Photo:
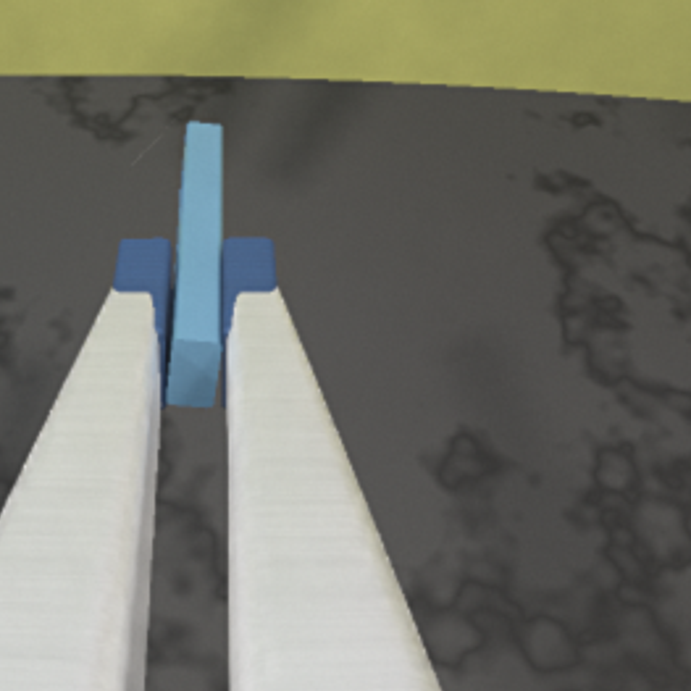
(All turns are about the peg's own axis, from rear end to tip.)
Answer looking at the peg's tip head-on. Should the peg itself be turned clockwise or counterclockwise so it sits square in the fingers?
Clockwise
